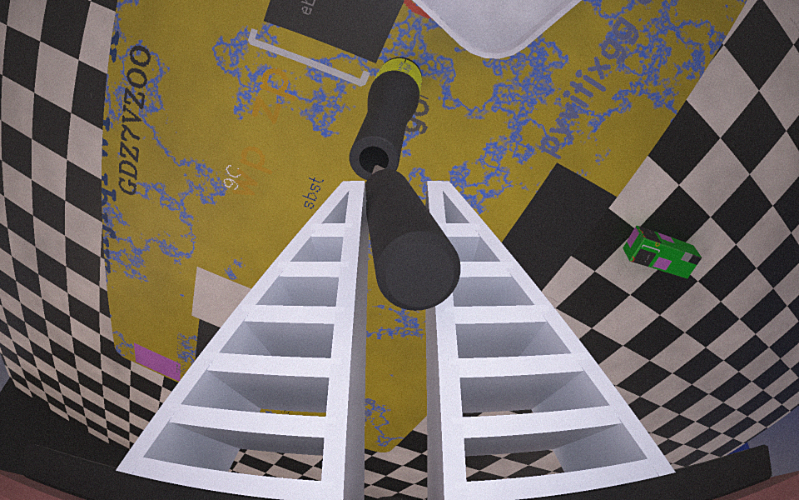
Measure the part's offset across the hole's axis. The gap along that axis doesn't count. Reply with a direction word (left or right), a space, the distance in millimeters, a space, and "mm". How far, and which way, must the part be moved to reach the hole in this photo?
left 2 mm
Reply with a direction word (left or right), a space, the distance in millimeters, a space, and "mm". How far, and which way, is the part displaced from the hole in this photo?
right 2 mm
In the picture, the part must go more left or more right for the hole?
More left
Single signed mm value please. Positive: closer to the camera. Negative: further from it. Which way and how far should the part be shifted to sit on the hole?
-1
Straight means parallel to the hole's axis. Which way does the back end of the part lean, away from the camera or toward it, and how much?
Toward the camera, 20 degrees.
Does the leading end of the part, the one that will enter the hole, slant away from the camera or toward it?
away
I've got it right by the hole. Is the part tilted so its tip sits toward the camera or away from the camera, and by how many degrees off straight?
Tip away from the camera, 20°
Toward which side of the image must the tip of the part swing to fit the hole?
Right
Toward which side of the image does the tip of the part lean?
Left
